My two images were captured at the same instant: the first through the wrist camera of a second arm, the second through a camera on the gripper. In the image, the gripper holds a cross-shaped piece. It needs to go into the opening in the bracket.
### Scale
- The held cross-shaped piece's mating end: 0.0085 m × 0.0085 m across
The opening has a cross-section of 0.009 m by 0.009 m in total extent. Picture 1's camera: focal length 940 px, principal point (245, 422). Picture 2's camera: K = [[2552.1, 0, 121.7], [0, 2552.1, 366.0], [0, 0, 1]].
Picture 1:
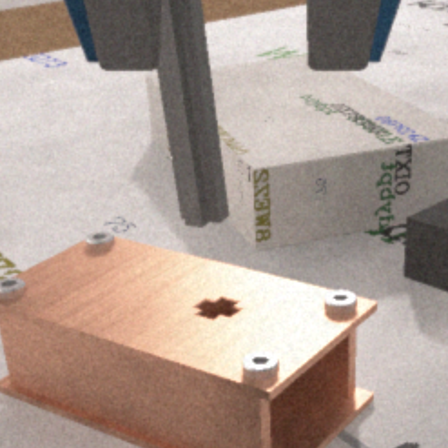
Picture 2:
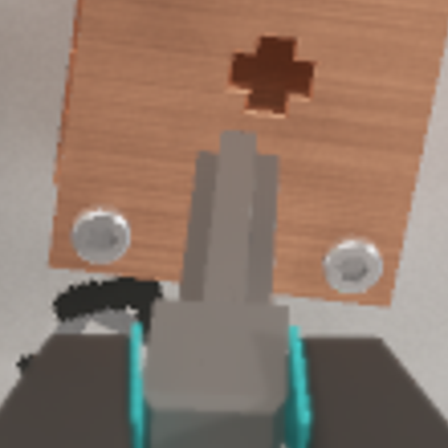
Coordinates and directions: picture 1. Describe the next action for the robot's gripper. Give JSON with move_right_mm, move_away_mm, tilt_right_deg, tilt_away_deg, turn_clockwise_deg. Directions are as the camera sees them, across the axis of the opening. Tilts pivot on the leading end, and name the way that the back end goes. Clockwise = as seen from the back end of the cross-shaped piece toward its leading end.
{"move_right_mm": 1.3, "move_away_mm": 4.5, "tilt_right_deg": 4, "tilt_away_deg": 2, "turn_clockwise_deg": 7}
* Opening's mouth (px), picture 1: (217, 307)
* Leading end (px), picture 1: (205, 217)
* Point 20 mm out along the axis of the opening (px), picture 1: (211, 214)
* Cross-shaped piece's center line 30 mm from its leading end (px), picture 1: (181, 52)
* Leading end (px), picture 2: (238, 169)
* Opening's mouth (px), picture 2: (271, 76)
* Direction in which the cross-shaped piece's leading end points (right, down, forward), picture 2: [0.08, -0.46, 0.88]
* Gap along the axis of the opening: 21 mm
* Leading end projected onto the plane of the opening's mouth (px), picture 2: (231, 86)
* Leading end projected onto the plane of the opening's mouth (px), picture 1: (212, 318)

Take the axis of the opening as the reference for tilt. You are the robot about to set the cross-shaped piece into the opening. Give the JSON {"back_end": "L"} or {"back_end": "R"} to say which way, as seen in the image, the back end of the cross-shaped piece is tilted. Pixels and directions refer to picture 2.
{"back_end": "L"}

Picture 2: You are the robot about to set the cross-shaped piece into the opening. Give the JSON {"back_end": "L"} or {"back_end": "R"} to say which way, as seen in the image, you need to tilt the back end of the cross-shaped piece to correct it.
{"back_end": "R"}
